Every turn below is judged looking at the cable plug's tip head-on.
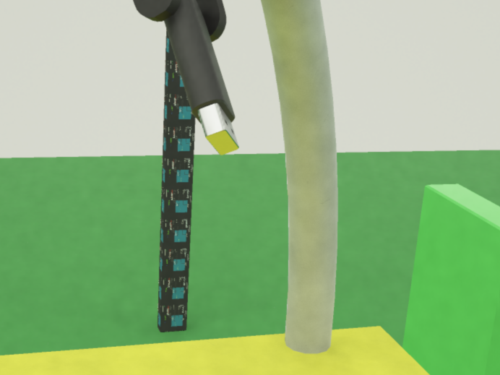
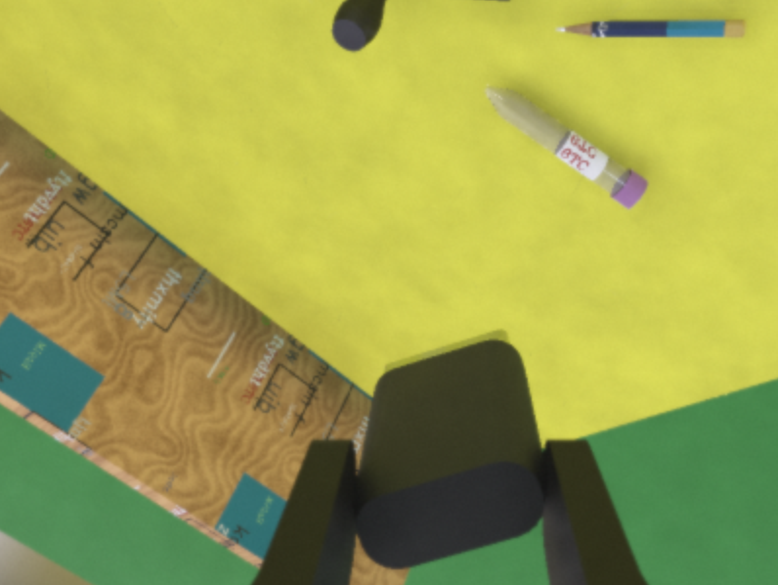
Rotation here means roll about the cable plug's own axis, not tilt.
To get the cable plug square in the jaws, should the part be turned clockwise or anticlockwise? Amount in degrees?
18° anticlockwise
